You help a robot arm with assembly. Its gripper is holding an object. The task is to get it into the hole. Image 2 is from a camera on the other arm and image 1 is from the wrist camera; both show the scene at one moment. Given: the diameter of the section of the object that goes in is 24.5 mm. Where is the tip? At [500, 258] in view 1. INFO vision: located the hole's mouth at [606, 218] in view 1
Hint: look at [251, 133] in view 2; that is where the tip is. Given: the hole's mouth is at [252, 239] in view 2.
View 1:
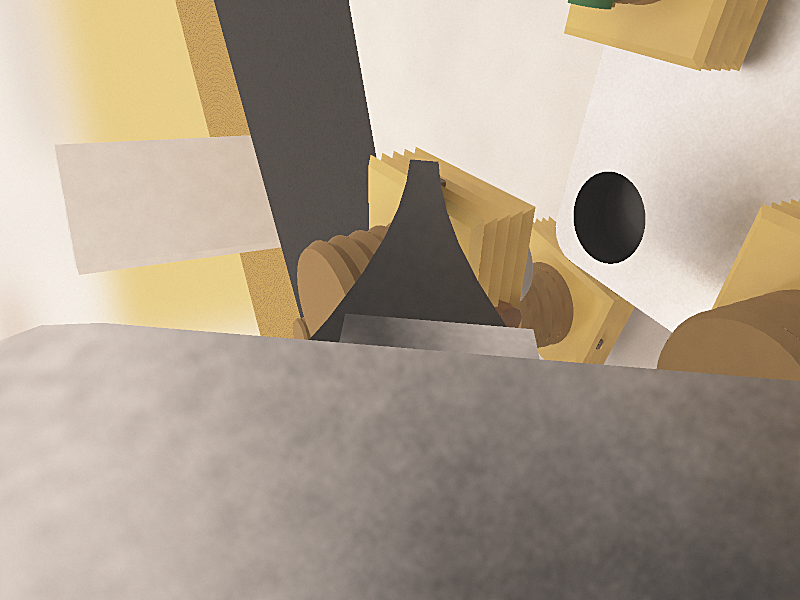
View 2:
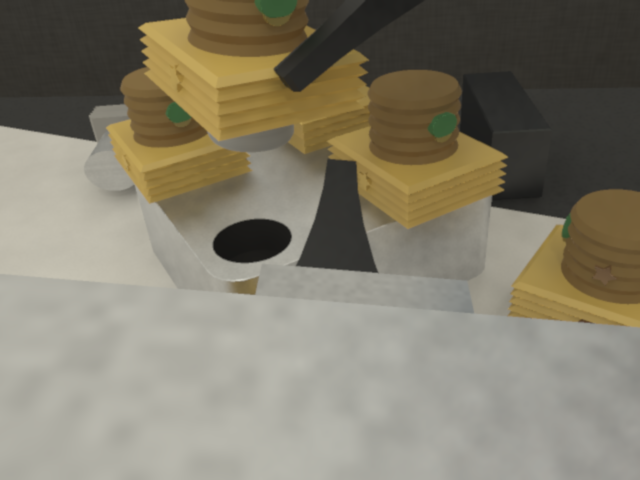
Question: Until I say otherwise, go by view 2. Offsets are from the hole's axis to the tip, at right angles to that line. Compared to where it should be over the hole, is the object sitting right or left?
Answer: right
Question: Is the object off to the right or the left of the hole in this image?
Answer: The right
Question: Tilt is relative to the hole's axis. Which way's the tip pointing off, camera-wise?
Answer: Away from the camera.
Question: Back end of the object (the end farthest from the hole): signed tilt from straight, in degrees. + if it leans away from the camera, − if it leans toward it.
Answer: -2°
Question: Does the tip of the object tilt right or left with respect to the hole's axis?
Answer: left
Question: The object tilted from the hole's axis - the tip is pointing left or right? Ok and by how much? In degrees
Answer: 6° left
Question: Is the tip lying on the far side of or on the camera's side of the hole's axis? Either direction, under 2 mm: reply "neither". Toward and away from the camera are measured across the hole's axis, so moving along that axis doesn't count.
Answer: camera's side
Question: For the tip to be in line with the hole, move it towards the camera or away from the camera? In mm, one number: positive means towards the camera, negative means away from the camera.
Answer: -3.8
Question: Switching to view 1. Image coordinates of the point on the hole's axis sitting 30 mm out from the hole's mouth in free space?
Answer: [523, 231]
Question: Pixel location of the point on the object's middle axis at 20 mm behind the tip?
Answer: [436, 278]
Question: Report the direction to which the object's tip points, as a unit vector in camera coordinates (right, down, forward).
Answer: [0.84, -0.27, 0.46]
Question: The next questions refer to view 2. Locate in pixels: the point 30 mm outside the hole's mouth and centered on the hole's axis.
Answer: [238, 156]
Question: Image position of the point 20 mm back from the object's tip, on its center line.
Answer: [249, 65]
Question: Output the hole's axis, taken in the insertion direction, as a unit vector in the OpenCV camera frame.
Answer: [0.07, 0.82, 0.57]
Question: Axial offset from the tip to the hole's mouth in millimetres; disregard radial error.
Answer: 38.3 mm
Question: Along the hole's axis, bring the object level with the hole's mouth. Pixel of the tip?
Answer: [267, 243]
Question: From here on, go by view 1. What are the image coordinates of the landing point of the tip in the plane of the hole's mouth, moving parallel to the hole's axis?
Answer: [608, 239]
